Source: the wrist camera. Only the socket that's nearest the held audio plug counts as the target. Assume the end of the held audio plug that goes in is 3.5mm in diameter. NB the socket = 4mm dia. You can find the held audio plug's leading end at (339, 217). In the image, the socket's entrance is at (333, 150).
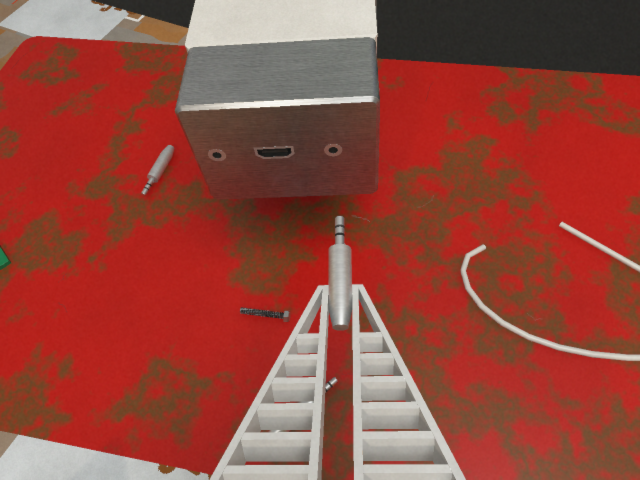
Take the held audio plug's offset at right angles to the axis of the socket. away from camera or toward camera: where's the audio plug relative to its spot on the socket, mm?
toward camera, 8 mm
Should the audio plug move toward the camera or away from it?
away
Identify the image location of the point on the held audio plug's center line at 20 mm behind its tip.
(340, 264)
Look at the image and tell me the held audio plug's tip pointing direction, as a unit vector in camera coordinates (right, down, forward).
[0.01, -0.85, 0.53]
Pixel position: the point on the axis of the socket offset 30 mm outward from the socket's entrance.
(333, 207)
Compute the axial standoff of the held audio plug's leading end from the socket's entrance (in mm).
40
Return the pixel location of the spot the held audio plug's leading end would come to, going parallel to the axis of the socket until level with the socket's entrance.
(338, 137)
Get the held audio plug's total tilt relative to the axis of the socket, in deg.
0
